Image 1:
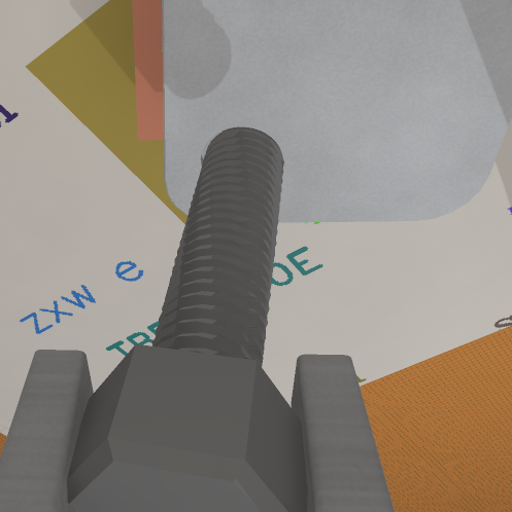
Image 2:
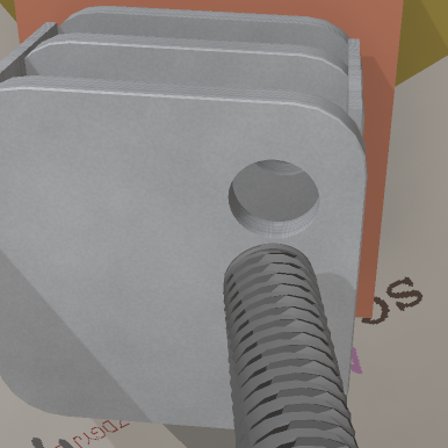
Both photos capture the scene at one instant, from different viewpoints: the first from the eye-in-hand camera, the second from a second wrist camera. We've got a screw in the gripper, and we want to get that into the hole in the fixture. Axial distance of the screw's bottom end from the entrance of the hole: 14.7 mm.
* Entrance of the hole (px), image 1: [238, 158]
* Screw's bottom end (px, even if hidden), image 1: [244, 159]
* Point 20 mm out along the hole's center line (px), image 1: [245, 204]
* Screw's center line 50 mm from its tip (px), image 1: [216, 303]
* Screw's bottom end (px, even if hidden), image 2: [268, 278]
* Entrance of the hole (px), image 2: [273, 200]
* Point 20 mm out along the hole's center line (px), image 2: [264, 253]
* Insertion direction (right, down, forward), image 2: [0.06, -0.42, 0.91]
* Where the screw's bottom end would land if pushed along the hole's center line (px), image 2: [274, 238]
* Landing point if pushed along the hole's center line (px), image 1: [238, 126]
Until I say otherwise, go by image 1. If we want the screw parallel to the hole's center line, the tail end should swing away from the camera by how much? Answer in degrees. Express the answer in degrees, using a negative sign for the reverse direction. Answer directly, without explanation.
+4.1
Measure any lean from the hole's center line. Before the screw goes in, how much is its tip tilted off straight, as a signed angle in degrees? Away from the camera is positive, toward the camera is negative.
+4.1°
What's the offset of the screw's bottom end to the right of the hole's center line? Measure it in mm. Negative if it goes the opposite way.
+1.5
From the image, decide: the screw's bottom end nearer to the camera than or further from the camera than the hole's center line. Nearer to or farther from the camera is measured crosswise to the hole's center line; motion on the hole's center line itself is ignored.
Nearer
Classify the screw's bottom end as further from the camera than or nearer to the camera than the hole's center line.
Nearer
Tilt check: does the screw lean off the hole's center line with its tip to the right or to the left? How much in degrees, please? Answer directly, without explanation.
Right, 11.2°
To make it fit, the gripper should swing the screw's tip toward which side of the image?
Left
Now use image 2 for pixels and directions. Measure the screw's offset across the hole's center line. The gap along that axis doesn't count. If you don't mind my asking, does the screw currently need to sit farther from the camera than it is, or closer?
closer
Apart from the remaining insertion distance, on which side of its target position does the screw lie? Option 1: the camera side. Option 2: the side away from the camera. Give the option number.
2
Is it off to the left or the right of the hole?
right
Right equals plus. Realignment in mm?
-1.6 mm
